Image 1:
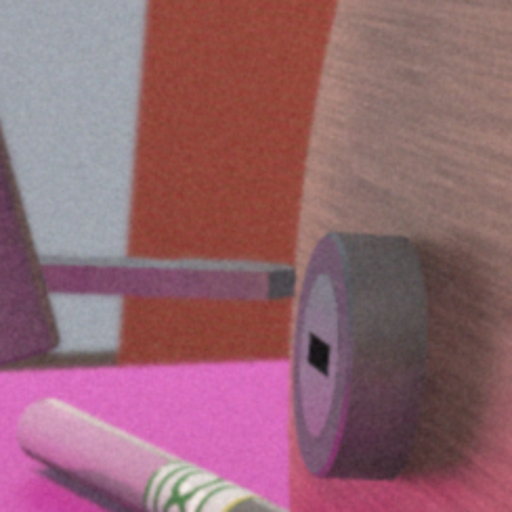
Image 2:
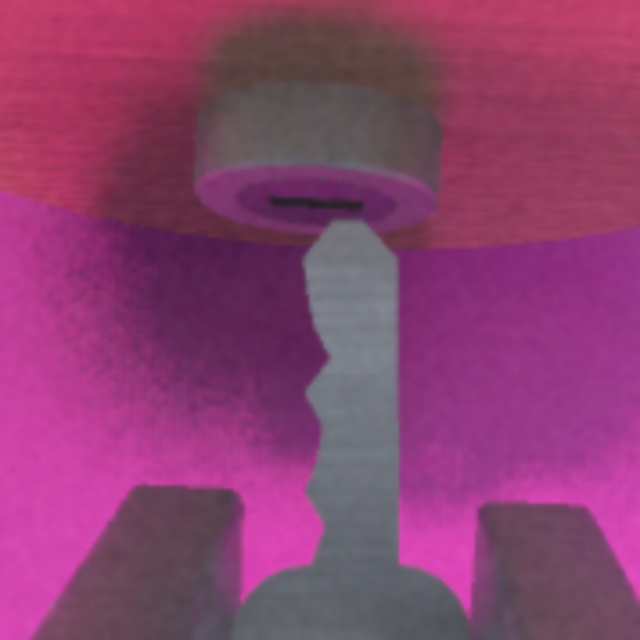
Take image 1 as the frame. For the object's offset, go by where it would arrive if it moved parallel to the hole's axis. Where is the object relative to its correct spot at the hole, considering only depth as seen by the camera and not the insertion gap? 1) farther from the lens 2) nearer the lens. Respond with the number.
2

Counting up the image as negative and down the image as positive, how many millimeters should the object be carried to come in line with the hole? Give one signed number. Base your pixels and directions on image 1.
+6.0 mm

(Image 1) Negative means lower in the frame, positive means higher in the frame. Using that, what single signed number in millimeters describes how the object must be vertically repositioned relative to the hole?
-6.0 mm

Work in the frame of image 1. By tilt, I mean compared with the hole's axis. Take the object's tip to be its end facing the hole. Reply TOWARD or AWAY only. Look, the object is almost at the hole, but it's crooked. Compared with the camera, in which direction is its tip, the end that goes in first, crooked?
AWAY

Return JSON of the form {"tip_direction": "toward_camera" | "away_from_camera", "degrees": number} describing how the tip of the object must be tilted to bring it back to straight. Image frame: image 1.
{"tip_direction": "toward_camera", "degrees": 3.1}

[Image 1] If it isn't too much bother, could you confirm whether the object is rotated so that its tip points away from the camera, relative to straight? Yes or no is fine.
Yes

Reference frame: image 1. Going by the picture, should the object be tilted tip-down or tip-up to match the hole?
tip-down

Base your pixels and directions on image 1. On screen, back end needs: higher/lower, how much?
Higher, 1.6°

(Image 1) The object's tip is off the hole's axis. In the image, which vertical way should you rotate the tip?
Down
